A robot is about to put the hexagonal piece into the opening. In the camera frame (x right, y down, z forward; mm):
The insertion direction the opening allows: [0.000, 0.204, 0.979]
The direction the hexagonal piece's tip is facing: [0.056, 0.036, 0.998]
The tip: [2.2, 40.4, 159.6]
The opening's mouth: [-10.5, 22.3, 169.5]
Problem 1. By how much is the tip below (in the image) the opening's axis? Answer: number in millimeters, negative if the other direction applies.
19.8
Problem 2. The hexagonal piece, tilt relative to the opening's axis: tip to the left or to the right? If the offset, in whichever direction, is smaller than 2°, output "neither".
Right
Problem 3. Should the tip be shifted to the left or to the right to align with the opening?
Left
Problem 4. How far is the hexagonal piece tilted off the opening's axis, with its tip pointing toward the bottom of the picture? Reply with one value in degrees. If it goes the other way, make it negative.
-10
